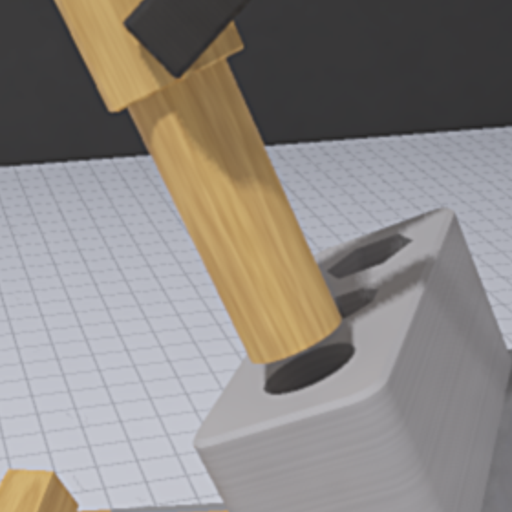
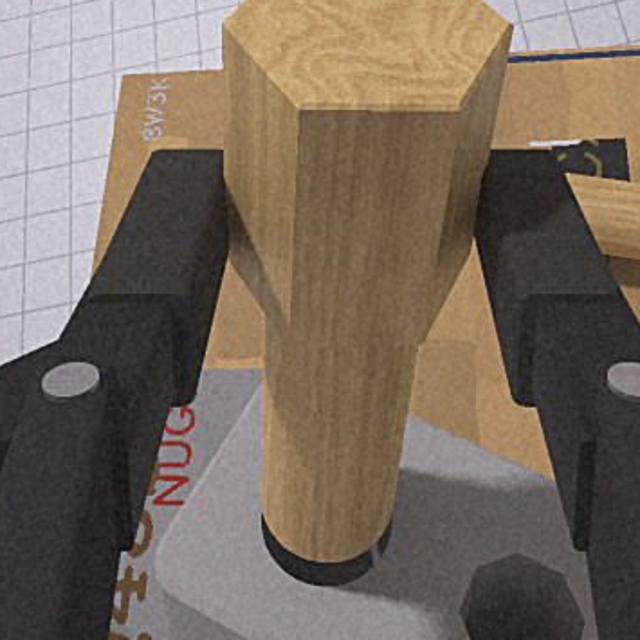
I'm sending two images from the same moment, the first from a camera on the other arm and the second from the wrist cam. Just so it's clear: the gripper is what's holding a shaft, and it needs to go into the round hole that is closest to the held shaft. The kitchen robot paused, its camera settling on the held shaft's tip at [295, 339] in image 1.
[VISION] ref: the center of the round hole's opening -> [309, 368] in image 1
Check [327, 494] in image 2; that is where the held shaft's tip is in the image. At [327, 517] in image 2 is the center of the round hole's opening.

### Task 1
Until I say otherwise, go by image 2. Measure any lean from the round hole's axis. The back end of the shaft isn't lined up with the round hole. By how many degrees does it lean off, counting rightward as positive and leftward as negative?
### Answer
+3°

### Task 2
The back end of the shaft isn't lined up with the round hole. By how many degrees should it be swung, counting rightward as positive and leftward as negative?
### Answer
-3°

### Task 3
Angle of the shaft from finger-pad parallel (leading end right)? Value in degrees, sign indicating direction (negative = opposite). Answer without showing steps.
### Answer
-4

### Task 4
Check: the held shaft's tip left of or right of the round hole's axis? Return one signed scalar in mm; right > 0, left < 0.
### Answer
0
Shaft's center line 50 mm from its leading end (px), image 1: [195, 125]
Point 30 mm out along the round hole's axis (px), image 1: [252, 247]
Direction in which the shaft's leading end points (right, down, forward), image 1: [0.42, 0.84, 0.35]
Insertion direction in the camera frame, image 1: [0.42, 0.82, 0.39]
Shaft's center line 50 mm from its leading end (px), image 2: [344, 302]
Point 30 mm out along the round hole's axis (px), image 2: [327, 416]
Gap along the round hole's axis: 8 mm
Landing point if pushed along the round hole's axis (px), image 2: [327, 517]
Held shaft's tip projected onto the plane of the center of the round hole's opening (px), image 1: [309, 368]
